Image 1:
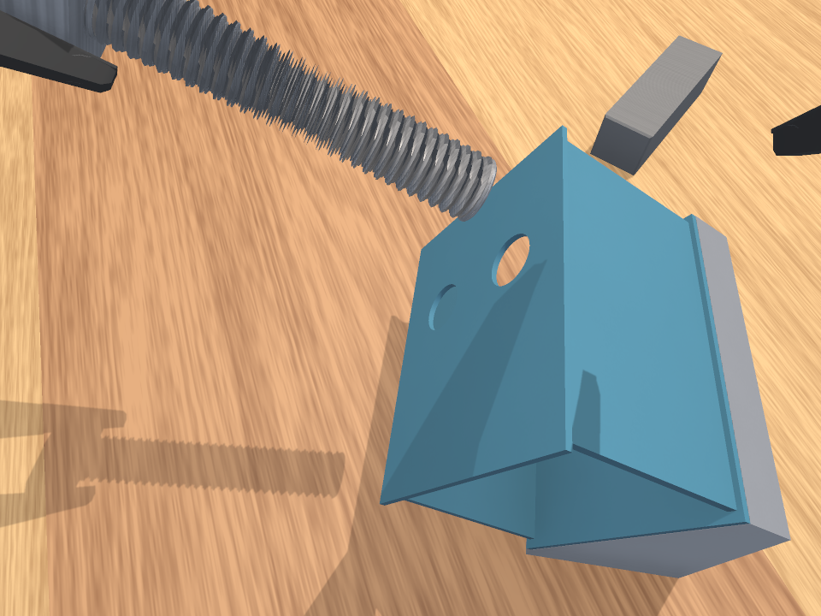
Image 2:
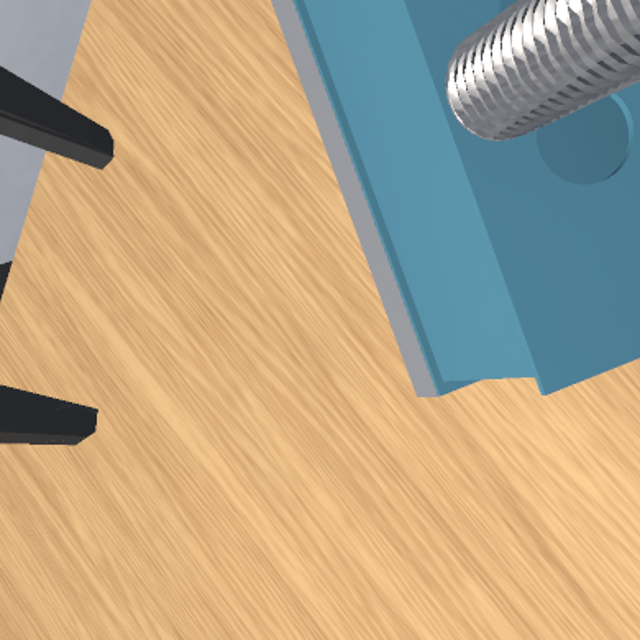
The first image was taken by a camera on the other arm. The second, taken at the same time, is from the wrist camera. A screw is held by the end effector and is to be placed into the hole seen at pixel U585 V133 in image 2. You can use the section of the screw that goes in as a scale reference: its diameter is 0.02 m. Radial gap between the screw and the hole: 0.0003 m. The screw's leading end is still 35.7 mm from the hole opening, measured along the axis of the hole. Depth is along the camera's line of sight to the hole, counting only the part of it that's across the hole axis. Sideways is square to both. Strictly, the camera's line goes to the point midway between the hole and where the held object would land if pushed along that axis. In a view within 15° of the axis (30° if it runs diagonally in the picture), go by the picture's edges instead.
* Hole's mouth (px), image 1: (509, 259)
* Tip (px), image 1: (478, 191)
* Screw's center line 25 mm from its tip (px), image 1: (401, 151)
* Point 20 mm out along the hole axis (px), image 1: (464, 235)
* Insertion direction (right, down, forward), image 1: [0.84, 0.39, 0.37]
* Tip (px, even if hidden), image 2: (496, 85)
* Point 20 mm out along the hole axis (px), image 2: (630, 110)
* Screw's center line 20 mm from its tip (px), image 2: (552, 53)
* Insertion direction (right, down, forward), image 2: [-0.06, -0.07, 1.00]
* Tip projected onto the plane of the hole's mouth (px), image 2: (435, 131)
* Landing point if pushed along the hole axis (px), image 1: (570, 245)
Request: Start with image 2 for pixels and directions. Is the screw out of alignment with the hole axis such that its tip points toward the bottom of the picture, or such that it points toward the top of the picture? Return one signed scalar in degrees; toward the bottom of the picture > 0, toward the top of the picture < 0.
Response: -3
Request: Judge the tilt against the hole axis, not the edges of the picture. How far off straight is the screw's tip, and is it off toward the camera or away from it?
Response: 5°, toward the camera
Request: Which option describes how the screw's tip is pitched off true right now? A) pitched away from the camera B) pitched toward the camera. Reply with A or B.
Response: B
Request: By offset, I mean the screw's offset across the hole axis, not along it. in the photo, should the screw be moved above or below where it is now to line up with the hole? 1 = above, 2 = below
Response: 2
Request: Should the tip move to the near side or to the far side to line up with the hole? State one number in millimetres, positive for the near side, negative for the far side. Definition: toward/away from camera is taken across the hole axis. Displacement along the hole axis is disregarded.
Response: -26.8
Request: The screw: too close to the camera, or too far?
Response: Too close
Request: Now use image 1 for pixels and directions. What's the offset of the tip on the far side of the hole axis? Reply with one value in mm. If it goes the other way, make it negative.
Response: -28.3
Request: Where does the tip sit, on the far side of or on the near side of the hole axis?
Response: Near side
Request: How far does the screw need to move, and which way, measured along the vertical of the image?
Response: 13.8 mm toward the bottom
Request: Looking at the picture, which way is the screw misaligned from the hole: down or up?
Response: Up
